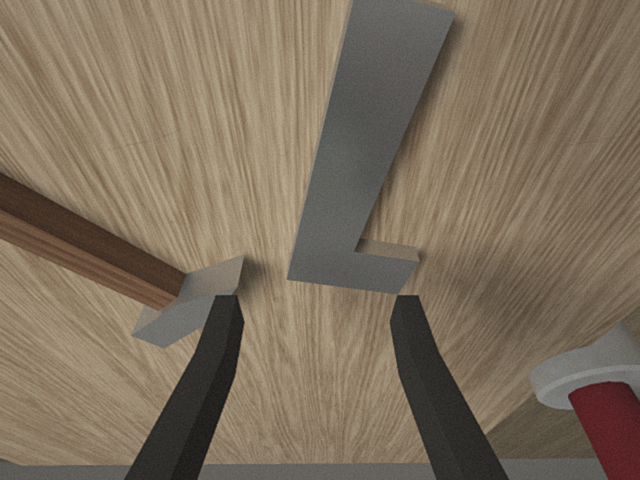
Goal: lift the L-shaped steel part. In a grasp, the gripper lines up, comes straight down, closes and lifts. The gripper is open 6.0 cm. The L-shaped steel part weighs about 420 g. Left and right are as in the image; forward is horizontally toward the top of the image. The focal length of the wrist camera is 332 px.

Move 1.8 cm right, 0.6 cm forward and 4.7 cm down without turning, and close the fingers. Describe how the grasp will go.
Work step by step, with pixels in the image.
Open fingertips: [293, 218] and [417, 219]
Their height above the table: 0.5 cm
Way in: clear.
The fingers overlap it by 0.6 cm from their tips.
Width at the pads: 3.1 cm
Once gripped, the pads press on it about 5° from head-on.
Weight: about 420 g
Center of mass: [352, 202], 1.4 cm horizontally from the middle of where it's gripped
The pads can hold that.
Answer: It's held firmly, and lifts cleanly.

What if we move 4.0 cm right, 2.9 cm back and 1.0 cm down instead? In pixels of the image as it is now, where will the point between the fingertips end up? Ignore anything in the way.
[402, 324]

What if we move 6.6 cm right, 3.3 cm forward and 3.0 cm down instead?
[487, 196]

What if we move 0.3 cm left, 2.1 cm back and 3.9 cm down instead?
[312, 269]

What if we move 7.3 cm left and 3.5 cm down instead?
[161, 246]

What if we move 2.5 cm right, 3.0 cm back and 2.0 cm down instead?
[367, 307]

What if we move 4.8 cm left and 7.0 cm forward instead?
[119, 149]

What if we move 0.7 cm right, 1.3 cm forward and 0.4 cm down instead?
[335, 280]
